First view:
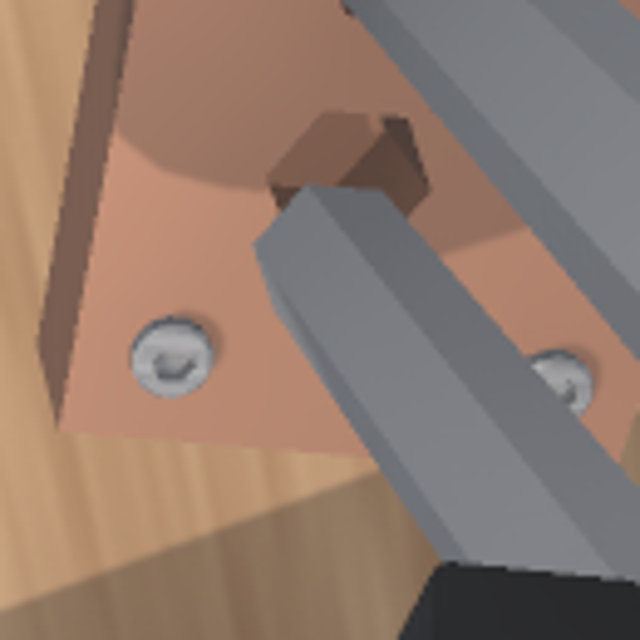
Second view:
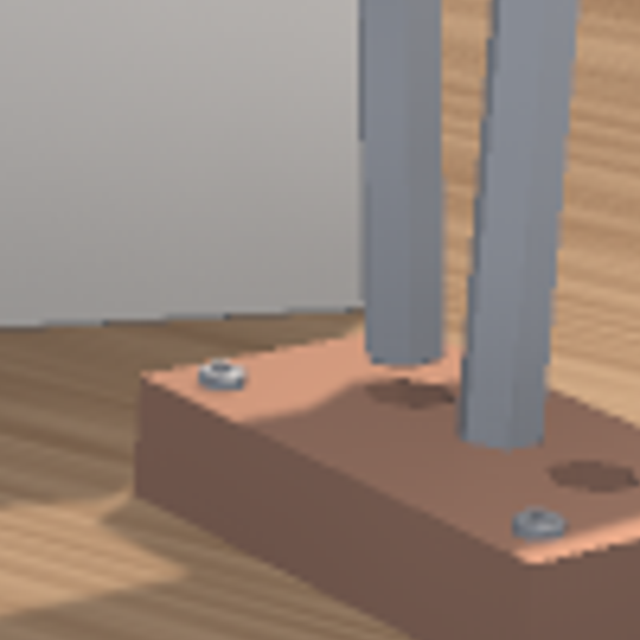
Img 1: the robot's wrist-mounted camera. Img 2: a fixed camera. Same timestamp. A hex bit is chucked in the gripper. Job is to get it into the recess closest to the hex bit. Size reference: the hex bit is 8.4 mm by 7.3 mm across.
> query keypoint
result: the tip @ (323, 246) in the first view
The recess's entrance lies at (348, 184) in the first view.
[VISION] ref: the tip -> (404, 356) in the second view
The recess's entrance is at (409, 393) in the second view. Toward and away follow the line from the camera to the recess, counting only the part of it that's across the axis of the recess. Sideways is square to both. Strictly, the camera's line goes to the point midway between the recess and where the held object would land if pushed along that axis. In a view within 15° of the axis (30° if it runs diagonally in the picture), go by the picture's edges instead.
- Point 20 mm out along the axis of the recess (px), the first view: (449, 337)
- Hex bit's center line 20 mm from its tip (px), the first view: (459, 425)
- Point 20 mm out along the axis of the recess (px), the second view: (425, 189)
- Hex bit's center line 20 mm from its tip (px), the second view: (401, 155)
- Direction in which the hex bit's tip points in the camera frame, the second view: [0.00, 0.97, 0.23]
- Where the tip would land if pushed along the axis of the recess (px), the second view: (402, 383)
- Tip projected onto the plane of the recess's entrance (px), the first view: (312, 228)
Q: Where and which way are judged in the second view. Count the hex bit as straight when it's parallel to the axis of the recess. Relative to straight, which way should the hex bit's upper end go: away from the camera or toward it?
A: Its upper end should go away from the camera.
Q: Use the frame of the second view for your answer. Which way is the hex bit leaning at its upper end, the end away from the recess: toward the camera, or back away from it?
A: Toward the camera
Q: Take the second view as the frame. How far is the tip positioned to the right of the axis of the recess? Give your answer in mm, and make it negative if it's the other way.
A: -0.7
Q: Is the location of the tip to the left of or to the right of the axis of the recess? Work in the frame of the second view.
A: Left
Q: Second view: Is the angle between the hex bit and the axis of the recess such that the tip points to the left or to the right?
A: Right
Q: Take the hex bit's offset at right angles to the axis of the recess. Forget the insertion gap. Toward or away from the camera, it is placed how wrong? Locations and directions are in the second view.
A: Too far away from the camera
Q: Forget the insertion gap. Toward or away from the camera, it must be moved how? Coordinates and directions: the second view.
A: Toward the camera
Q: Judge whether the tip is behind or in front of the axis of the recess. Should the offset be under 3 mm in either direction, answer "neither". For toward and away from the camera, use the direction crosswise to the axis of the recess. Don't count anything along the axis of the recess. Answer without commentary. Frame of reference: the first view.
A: neither
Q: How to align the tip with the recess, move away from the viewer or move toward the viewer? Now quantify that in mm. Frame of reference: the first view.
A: 1.1 mm toward
